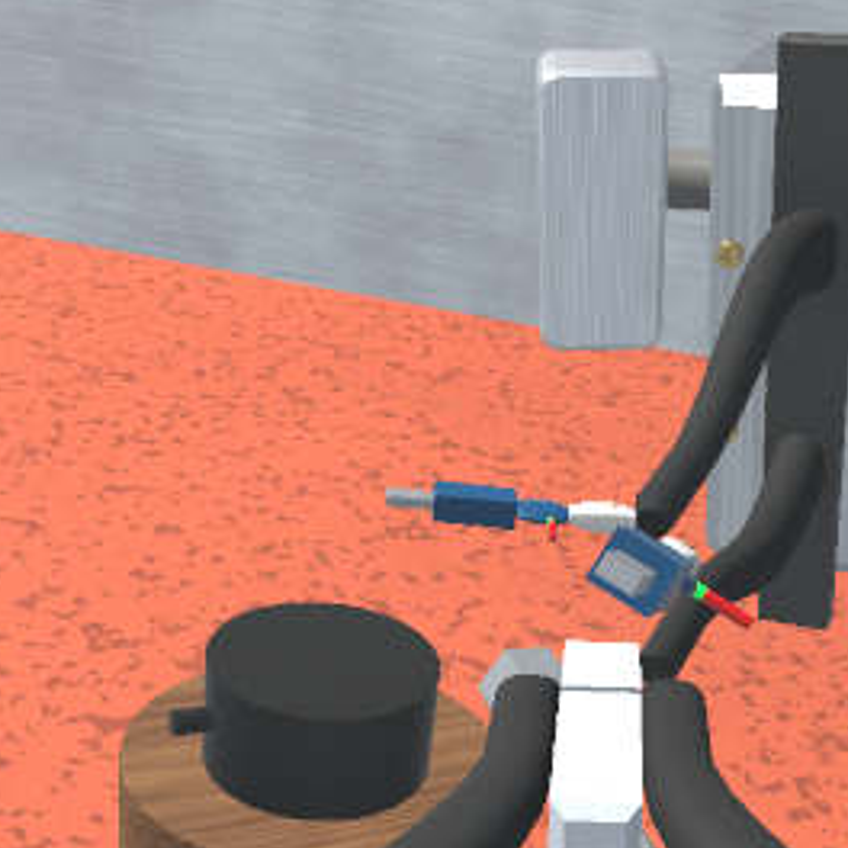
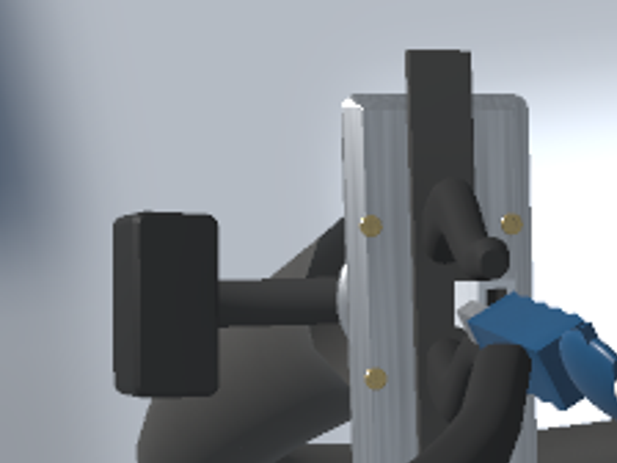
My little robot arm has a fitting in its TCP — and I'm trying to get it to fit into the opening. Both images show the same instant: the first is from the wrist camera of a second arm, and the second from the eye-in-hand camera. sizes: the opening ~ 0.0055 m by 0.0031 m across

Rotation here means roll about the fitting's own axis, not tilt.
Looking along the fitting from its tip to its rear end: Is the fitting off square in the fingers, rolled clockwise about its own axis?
yes
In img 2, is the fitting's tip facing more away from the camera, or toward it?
away
